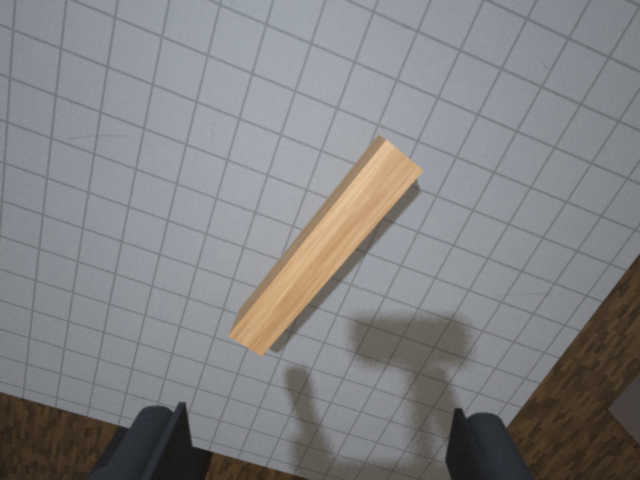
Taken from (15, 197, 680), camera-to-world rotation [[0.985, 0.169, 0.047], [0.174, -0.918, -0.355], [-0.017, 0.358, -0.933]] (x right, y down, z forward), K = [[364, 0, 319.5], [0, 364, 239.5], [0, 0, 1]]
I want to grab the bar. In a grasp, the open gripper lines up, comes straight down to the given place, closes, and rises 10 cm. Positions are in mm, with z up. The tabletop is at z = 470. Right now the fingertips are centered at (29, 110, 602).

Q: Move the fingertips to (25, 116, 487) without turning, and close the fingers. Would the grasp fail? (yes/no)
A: no
